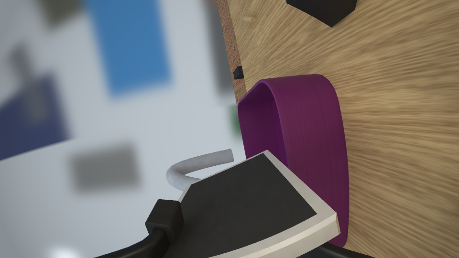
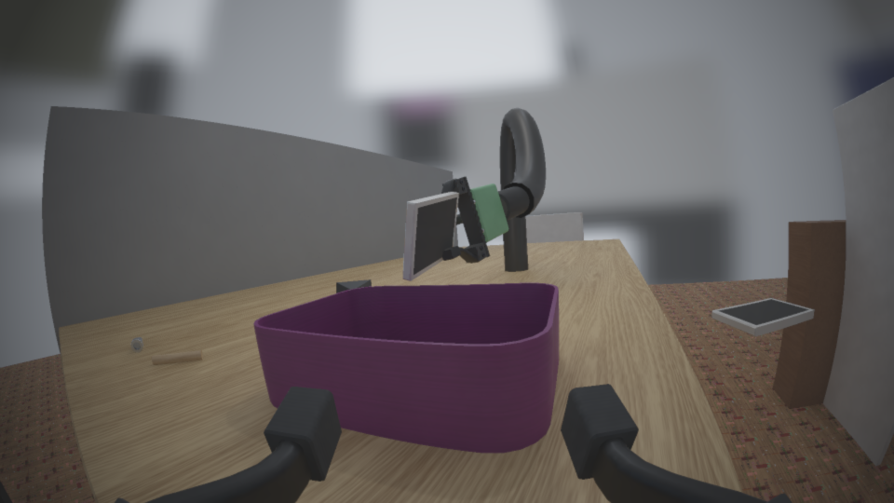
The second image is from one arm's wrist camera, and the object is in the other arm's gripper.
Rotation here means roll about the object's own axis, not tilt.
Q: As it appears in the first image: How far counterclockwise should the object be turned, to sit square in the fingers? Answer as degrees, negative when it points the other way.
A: -24
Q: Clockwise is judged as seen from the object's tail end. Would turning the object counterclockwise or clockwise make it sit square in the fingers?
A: Clockwise
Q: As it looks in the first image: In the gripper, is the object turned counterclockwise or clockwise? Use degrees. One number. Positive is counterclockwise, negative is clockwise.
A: 24
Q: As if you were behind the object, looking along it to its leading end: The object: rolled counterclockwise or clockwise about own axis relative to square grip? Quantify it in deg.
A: 24° counterclockwise
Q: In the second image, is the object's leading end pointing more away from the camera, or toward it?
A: Toward
